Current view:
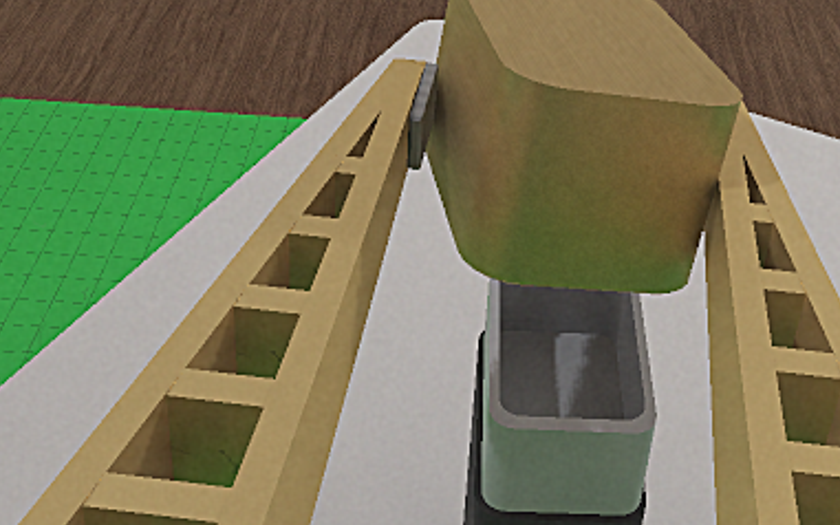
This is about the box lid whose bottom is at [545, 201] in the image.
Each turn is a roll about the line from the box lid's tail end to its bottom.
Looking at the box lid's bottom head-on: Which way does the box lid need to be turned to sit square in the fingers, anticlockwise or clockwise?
anticlockwise
